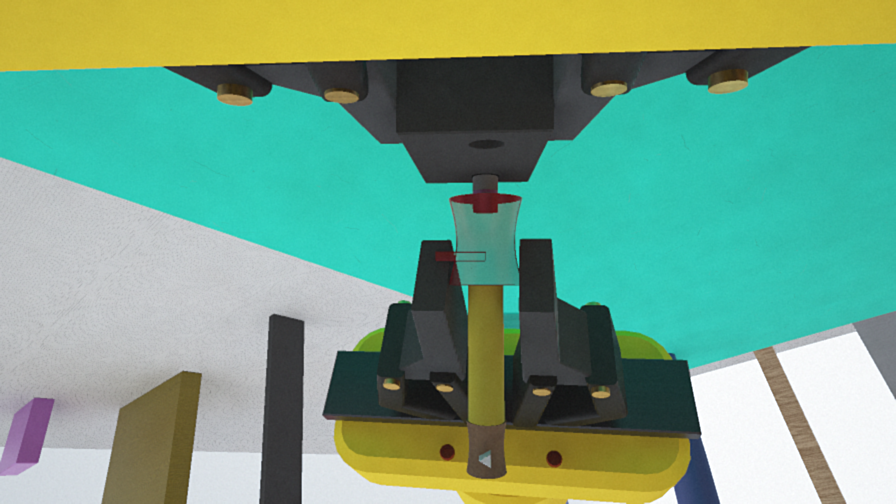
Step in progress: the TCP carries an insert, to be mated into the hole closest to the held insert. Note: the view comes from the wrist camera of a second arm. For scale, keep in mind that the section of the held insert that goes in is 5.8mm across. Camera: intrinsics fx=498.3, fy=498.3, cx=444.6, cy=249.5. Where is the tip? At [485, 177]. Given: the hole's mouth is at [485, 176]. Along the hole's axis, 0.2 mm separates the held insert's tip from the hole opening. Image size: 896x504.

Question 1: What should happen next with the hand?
It's lined up and straight, so slide it straight in.
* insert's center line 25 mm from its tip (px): [485, 285]
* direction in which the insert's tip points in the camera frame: [0.00, -1.00, 0.06]
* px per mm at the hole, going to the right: 4.3
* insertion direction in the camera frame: [0.00, -1.00, 0.06]
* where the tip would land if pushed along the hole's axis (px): [485, 176]
